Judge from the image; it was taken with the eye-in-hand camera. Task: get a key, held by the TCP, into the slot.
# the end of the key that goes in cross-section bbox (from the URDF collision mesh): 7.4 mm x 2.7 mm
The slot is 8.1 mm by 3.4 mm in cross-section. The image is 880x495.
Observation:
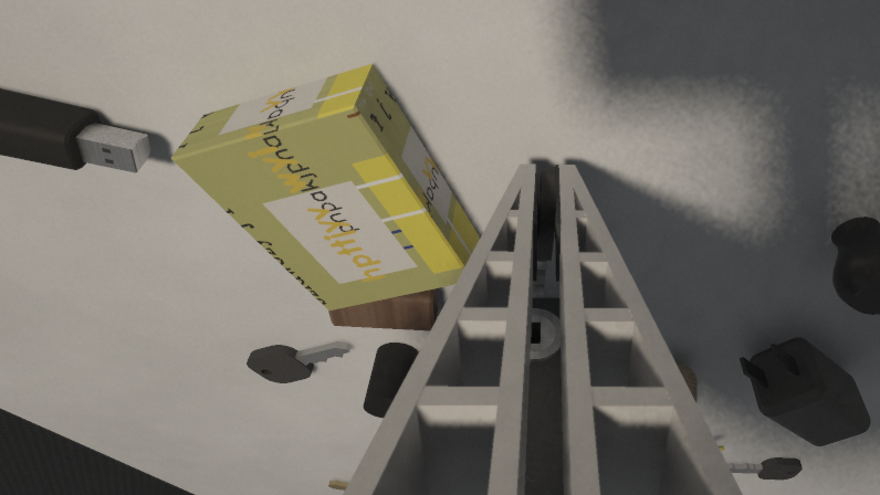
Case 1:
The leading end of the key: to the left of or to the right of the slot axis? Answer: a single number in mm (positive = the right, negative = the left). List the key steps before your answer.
Leading end at (539, 284), slot at (535, 332)
Gap along the axis ≈ 22.2 mm
Pushed straight in, it lands at (538, 326)
Its miss has a component of 3.6 px to the right
Scale that way ≈ 3.07 px/mm
Offset = 3.6 / 3.07 = 1.2 mm
Final answer: 1.2

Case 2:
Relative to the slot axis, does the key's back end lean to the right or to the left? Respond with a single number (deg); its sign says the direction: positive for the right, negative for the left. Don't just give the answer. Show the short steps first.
Leading end at (539, 284)
30 mm back along its center line: (545, 219)
If it were straight, that would be at (540, 215)
The difference has a component of 5.1 px to the right
At about 3.81 px/mm, that's 5.1 / 3.81 = 1.3 mm
Its back end leans asin(1.3 / 30) = 2° that way, so its leading end points to the left
Final answer: 2

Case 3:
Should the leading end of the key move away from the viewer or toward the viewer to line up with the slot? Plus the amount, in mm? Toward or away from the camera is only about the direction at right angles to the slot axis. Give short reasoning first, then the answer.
Leading end at (539, 284), slot at (535, 332)
Gap along the axis ≈ 22.2 mm
Pushed straight in, it lands at (538, 326)
Its miss has a component of 6.7 px away from the viewer
Scale that way ≈ 2.66 px/mm
Offset = 6.7 / 2.66 = 2.5 mm
Final answer: toward, 2.5 mm

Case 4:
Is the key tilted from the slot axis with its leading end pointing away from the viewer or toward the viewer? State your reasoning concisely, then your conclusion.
If it were straight, the key would be seen about 37° from end-on
It's seen about 34° from end-on
Its back end leans 37 - 34 = 3° toward the viewer, so its leading end points away from the viewer
Final answer: away
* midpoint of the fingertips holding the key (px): (547, 190)
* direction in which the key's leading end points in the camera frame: [-0.08, 0.69, 0.72]
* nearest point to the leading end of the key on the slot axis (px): (535, 291)
